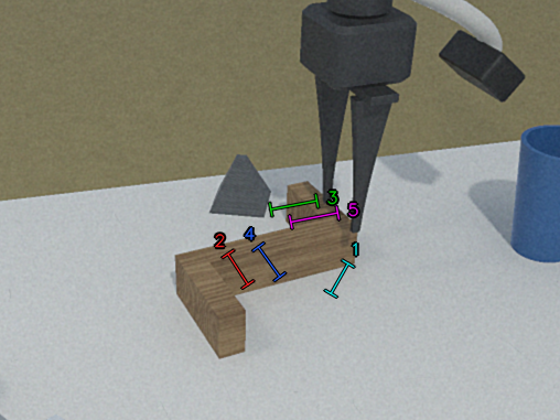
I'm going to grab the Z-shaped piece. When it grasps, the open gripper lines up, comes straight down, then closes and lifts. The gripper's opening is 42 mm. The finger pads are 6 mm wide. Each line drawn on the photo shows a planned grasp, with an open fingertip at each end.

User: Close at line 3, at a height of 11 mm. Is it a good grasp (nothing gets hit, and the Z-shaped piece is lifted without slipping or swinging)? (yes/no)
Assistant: no
